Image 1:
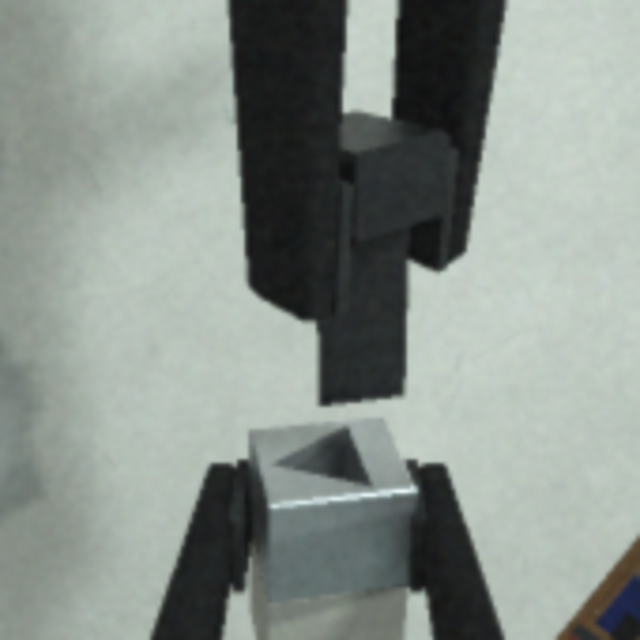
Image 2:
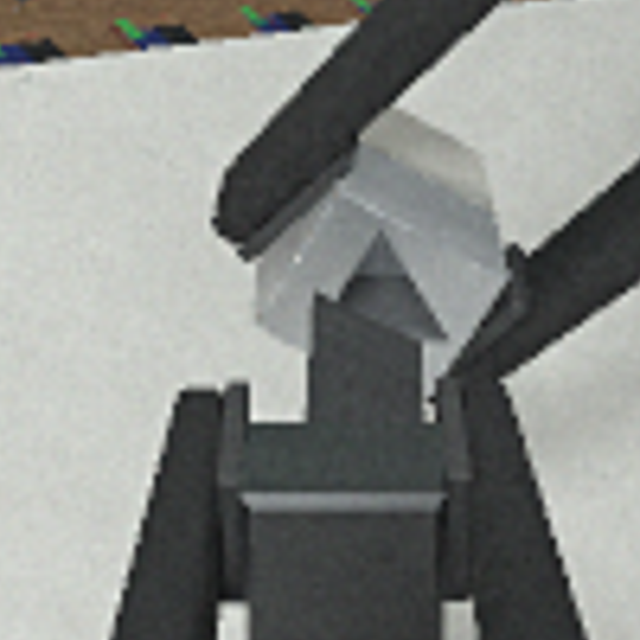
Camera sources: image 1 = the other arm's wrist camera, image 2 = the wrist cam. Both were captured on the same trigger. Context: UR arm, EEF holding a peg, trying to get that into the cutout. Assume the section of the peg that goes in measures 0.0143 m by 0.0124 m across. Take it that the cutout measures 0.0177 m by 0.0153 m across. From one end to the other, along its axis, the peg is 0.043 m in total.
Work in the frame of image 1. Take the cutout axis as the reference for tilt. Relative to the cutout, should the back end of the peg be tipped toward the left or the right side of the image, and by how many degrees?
Toward the right side, 2 degrees
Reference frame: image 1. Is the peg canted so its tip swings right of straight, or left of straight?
Right
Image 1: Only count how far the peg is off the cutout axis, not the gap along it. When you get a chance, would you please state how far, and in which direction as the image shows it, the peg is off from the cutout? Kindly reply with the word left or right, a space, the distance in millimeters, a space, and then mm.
right 3.7 mm
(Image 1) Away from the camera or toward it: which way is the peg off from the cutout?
away
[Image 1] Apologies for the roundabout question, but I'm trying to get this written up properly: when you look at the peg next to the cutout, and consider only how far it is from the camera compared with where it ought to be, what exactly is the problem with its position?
It's too far from the camera
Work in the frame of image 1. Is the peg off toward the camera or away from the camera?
away from the camera
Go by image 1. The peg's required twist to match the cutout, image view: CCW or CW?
CW
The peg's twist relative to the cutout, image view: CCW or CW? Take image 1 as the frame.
CCW
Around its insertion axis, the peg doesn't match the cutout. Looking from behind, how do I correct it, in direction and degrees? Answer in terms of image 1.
Clockwise by 31°
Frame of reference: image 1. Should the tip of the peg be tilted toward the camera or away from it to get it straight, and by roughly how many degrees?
Away from the camera, 5°
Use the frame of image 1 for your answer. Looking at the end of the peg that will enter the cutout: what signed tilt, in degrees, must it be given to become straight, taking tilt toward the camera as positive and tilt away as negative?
-5°
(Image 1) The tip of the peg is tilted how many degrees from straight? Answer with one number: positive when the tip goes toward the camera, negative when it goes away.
+5°
